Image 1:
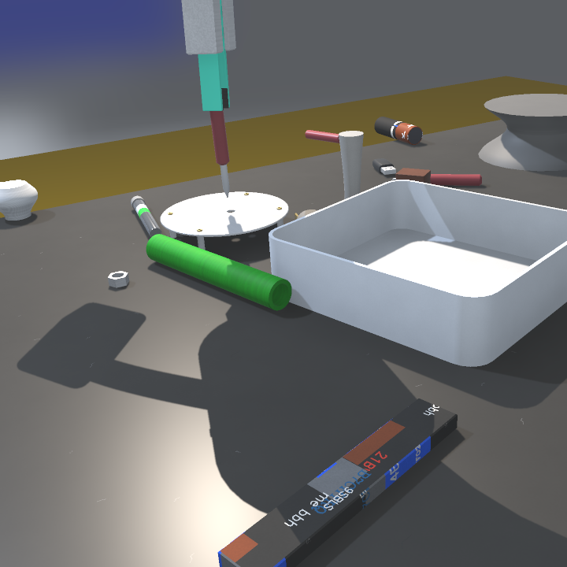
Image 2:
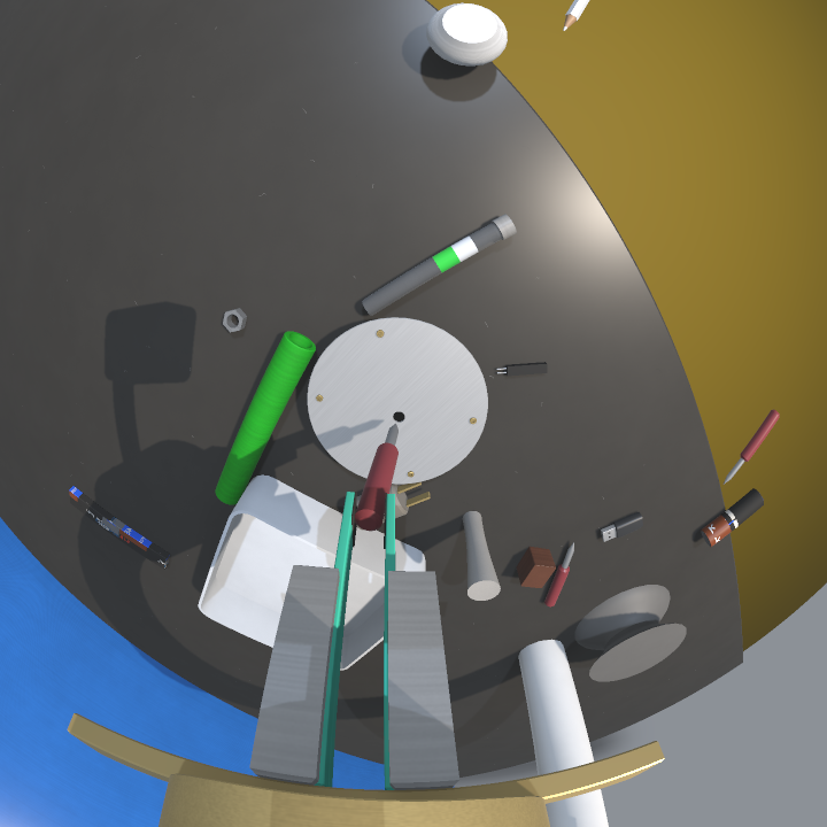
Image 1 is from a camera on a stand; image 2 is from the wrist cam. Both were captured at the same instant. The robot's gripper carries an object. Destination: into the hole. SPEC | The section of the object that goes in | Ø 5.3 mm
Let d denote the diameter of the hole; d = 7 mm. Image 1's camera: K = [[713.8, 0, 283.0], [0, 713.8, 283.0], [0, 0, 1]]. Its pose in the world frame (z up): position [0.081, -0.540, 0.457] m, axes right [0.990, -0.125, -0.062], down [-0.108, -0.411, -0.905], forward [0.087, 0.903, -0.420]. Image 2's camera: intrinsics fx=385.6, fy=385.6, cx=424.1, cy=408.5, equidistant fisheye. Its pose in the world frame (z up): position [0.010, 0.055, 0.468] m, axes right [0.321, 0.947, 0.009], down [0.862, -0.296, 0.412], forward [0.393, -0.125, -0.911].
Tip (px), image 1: [227, 197]
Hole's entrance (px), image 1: [231, 211]
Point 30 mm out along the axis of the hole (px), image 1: [227, 175]
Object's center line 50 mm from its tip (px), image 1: [219, 137]
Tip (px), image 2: [395, 424]
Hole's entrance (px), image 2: [398, 417]
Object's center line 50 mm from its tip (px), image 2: [380, 475]
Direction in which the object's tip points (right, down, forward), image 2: [0.06, -0.40, 0.91]
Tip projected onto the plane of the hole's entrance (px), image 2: [396, 414]
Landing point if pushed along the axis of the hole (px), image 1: [229, 211]
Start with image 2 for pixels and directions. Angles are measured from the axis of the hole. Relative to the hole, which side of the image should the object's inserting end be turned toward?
Left
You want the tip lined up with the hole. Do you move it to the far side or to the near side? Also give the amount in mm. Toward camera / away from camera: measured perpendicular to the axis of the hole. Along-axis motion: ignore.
Far side, 1.2 mm
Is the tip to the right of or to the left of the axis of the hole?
Left
